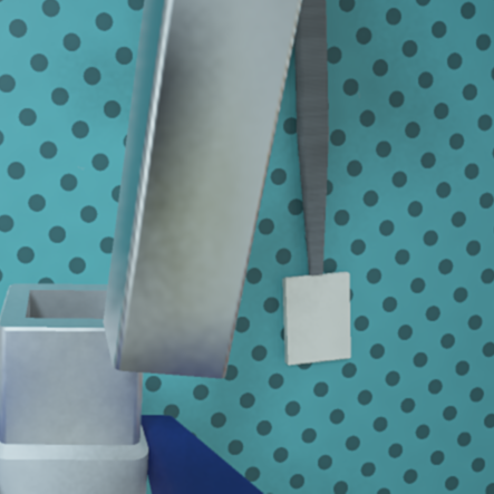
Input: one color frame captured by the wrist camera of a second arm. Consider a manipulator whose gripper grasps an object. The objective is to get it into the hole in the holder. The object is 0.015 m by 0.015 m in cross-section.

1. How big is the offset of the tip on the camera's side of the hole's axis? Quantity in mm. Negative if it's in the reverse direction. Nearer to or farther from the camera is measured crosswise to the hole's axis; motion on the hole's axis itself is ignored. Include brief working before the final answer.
Tip at (159, 346), hole at (69, 303)
Gap along the axis ≈ 1.3 mm
Pushed straight in, it lands at (158, 354)
Its miss has a component of 45.8 px nearer to the camera
Scale that way ≈ 2.27 px/mm
Offset = 45.8 / 2.27 = 20.2 mm
Final answer: 20.2
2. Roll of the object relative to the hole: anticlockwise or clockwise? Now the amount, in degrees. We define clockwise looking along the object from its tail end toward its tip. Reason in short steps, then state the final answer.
Across its tip, its midline runs from (107, 342) to (210, 350)
Matched to the hole, that would run from (107, 341) to (210, 350)
So it's rolled about 0°
Final answer: 0°
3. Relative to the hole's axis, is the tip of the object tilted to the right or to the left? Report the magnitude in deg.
left, 5°
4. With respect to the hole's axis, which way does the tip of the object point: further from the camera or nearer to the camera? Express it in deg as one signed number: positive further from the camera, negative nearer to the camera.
4
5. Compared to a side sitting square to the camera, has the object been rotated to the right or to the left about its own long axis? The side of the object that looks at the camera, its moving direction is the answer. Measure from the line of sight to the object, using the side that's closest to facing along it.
right
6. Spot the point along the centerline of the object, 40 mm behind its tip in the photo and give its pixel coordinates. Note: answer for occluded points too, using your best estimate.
(206, 54)
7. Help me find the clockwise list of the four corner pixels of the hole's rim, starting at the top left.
(29, 289), (106, 290), (116, 318), (25, 318)
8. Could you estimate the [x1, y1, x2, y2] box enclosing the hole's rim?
[25, 289, 116, 318]
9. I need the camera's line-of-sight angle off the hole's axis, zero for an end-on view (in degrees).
71°
